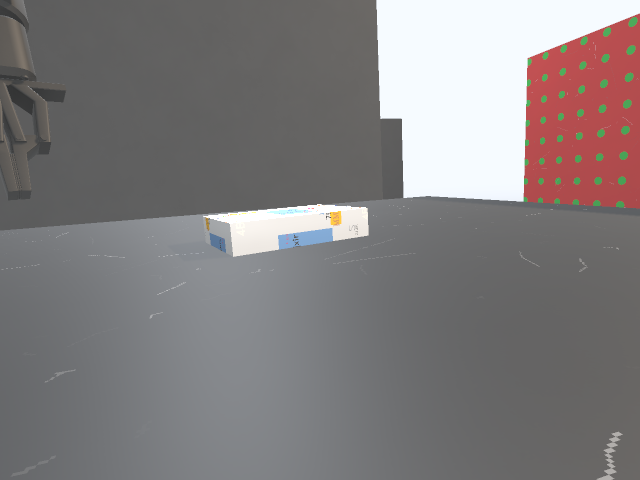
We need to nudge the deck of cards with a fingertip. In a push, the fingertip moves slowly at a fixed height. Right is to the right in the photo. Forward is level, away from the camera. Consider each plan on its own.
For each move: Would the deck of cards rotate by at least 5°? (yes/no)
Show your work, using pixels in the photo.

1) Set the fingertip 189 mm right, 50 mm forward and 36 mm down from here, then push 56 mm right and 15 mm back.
Center of mass: (284, 225)
Path: (285, 221) to (350, 219)
Looking along the push, its line passes 56 mm left of the center of mass.
Pushing on the left turns it clockwise.
Answer: yes

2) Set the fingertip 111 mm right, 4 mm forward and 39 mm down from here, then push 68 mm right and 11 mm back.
Center of mass: (284, 225)
Path: (178, 237) to (264, 234)
The line of the push goes through the center of mass.
The fingertip meets that side 51° from head-on, so it slides along it, and the force ends up right of the center of mass.
That turns it counterclockwise.
Answer: yes
